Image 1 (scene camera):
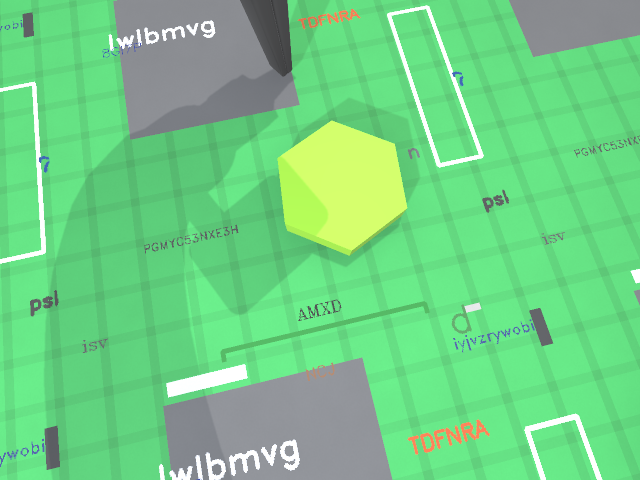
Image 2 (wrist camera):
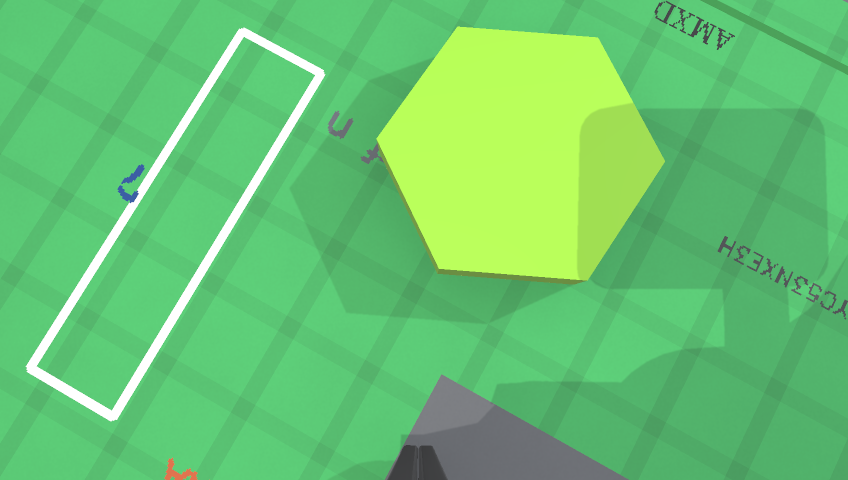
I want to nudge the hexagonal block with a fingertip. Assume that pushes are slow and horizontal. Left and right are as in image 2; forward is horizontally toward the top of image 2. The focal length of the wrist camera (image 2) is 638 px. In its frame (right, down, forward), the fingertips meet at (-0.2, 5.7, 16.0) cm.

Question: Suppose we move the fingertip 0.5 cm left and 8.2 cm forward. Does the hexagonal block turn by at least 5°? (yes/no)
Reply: yes

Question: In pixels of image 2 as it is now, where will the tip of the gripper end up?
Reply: (399, 150)

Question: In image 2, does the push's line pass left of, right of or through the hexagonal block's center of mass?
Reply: Left of it

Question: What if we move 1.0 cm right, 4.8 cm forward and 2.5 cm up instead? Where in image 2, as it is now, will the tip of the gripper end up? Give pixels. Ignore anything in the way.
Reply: (464, 267)
